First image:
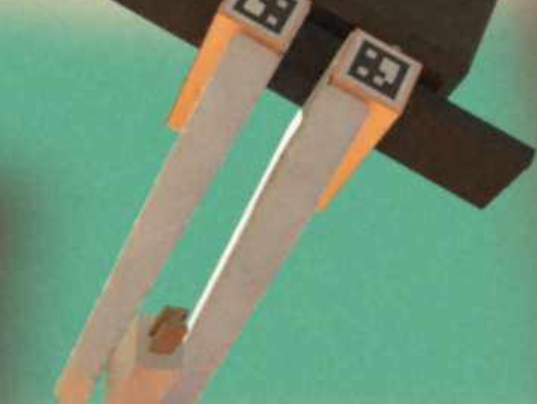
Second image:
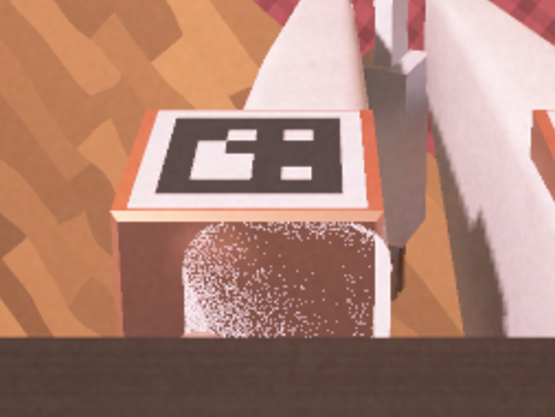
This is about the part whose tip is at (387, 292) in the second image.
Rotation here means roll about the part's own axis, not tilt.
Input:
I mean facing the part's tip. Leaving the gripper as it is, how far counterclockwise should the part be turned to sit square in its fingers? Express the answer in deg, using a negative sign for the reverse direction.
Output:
-24.8

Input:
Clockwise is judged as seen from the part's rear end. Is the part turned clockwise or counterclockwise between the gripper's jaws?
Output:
clockwise

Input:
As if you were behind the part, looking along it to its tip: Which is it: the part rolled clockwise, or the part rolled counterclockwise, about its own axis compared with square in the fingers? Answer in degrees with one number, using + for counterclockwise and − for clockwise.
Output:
-24.8

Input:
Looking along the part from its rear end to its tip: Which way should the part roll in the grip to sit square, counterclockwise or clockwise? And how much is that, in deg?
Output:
counterclockwise, 24.8°
